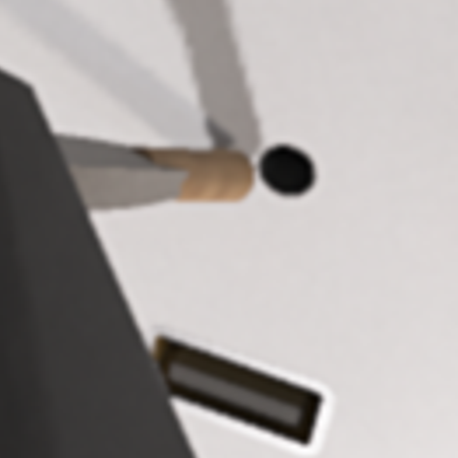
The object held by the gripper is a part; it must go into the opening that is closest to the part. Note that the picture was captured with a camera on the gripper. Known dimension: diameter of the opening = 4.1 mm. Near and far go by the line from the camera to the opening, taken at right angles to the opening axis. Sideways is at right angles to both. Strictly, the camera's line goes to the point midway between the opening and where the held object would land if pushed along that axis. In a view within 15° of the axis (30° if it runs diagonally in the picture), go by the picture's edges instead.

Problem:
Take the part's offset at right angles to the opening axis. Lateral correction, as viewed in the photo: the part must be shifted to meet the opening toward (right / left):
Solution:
Right
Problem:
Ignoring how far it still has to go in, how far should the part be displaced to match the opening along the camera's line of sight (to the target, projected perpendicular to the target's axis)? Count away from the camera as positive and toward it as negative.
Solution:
-1.9 mm
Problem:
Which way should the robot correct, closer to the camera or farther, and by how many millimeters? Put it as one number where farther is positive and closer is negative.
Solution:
-1.9 mm
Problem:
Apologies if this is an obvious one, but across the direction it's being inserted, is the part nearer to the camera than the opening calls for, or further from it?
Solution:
further
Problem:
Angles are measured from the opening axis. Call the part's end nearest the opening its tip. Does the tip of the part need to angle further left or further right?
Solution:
Further left
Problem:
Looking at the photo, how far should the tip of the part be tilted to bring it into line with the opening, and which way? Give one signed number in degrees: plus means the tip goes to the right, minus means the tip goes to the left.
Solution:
-31°
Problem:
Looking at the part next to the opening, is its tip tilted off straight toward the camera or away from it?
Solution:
Its tip is tilted off away from the camera.
